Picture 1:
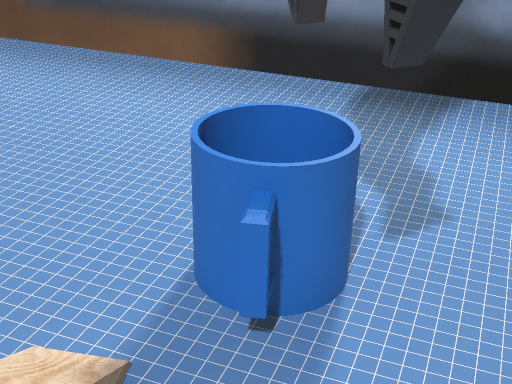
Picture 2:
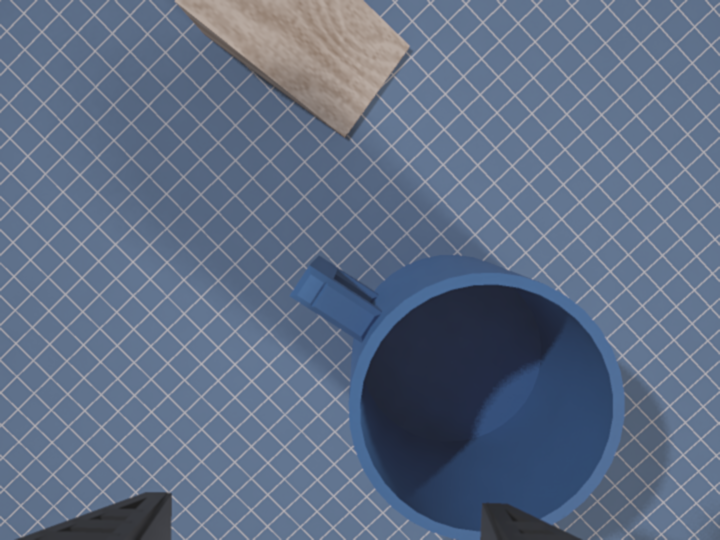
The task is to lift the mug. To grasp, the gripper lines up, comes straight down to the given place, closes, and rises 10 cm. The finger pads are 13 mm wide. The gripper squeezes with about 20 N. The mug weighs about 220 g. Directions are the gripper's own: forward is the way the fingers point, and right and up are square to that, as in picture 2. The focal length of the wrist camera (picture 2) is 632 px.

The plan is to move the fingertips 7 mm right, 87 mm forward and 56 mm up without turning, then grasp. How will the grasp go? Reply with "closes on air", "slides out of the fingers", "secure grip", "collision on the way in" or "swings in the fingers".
collision on the way in
